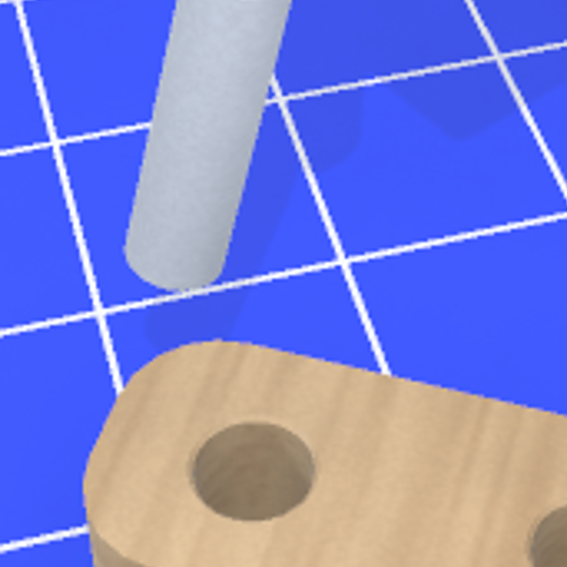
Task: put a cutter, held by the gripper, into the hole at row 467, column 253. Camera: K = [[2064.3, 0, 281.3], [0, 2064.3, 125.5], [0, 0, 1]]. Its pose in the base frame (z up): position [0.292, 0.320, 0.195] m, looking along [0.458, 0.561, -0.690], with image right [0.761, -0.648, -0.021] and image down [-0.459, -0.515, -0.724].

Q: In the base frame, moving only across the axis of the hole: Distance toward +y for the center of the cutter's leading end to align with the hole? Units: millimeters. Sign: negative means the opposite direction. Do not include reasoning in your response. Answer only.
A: -21.4
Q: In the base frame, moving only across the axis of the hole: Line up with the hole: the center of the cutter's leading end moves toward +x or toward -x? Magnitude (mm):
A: -x, 7.0 mm
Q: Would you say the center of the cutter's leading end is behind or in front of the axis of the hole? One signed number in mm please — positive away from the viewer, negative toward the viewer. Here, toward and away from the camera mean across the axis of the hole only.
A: 21.4
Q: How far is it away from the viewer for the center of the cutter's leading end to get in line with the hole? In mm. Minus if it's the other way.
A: -21.4
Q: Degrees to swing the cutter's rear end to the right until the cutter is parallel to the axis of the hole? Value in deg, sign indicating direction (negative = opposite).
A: -12.8
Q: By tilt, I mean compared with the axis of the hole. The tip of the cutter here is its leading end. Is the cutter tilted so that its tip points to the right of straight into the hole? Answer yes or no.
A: no
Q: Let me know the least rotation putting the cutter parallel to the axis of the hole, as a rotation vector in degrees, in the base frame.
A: [-6, -12, 0]
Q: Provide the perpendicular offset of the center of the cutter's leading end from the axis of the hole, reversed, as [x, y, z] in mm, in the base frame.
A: [-7.0, -21.4, 0.0]
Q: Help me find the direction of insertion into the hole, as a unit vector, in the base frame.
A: [0.00, 0.00, -1.00]
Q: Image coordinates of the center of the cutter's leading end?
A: (172, 261)
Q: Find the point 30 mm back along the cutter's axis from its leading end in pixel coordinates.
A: (223, 44)
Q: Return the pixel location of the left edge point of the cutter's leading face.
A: (133, 258)
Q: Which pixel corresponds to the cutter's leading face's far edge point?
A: (171, 233)
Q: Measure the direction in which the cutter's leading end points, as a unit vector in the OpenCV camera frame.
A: [-0.20, 0.74, 0.64]
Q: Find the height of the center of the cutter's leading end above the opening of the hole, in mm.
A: 8.4 mm
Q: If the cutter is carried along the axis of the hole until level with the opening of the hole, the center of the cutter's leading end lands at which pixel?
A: (177, 313)
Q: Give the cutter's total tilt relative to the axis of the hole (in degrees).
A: 13.0°
